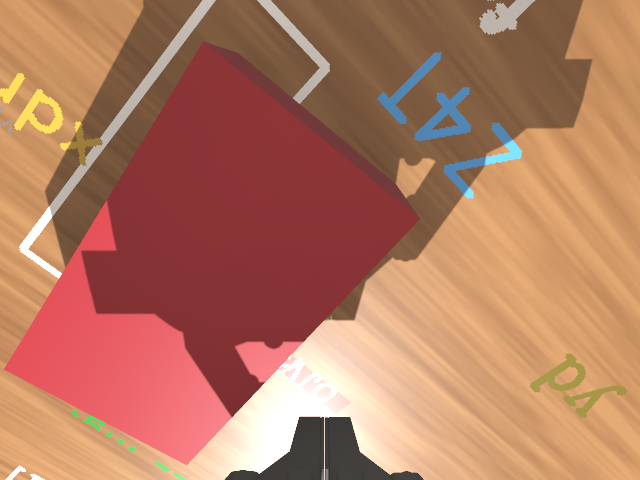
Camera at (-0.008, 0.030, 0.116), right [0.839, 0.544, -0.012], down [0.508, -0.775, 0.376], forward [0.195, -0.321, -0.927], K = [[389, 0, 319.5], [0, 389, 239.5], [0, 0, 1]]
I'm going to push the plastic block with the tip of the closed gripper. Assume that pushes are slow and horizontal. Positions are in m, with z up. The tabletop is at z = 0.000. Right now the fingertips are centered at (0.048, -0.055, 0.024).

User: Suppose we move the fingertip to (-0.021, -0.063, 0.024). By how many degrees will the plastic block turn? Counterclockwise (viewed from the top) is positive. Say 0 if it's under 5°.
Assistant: -40

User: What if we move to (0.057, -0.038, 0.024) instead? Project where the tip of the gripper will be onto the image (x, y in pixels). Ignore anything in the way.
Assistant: (380, 405)
